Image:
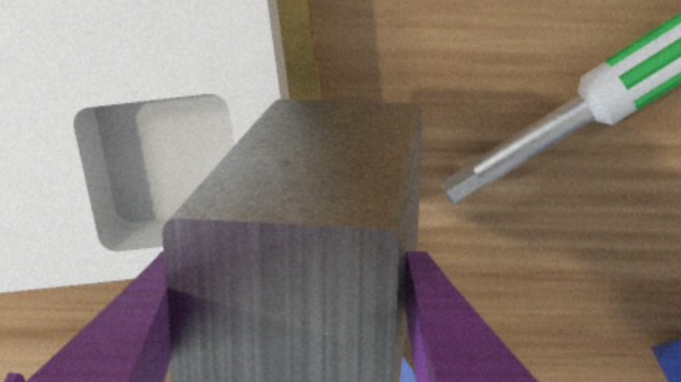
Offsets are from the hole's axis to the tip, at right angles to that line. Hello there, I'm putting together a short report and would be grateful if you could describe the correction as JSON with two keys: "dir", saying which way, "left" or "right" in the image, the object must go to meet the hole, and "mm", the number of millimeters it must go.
{"dir": "left", "mm": 39.4}

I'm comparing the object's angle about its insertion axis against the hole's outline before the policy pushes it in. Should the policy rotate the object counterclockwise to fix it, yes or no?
Yes.

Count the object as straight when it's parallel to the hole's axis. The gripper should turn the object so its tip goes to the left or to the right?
So the tip goes to the left.

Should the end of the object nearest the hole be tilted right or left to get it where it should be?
left

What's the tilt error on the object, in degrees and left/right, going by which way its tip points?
8° right

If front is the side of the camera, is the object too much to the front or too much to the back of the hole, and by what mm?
Too much to the front, 16.8 mm.

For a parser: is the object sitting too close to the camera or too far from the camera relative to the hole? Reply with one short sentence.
It is too close to the camera.
